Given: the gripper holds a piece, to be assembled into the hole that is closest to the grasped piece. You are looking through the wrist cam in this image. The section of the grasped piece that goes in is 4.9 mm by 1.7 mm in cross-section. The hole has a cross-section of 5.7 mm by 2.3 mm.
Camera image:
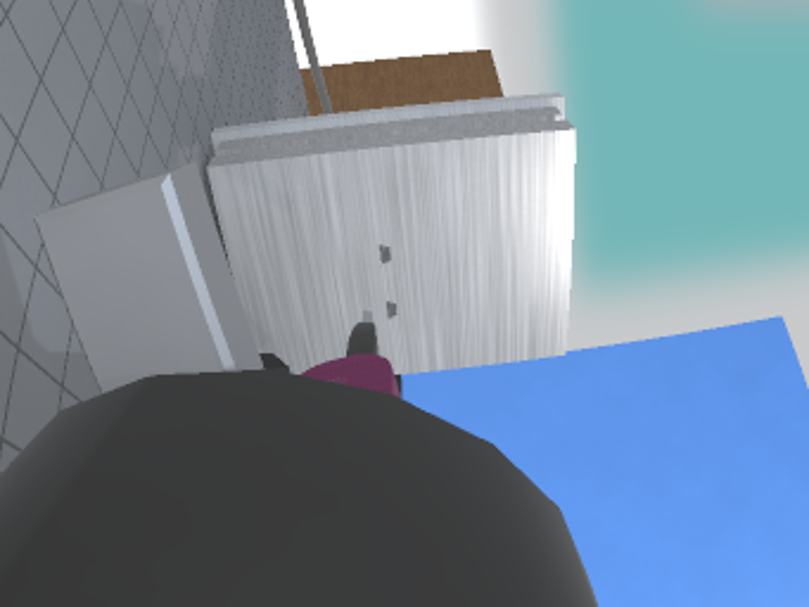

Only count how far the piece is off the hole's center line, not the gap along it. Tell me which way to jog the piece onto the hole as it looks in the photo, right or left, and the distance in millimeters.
Right, 4.3 millimeters
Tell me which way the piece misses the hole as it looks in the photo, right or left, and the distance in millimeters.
Left, 4.3 millimeters
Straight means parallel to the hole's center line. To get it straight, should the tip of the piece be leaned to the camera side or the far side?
Lean it 15° to the camera side.
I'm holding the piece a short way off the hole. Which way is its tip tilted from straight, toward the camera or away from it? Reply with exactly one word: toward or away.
away
